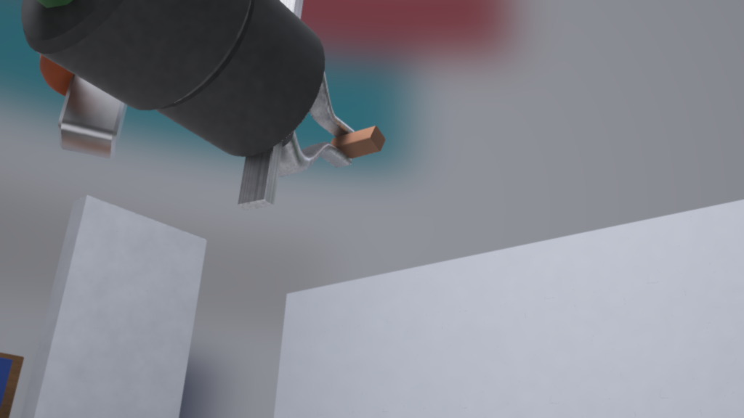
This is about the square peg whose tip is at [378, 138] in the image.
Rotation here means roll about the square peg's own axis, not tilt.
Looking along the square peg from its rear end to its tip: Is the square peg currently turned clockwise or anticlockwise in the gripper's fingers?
anticlockwise
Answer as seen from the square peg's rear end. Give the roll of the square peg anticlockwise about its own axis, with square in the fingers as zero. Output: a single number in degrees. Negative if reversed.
23
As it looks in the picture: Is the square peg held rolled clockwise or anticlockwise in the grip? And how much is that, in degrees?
23° clockwise
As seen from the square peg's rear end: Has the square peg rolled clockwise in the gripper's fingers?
no
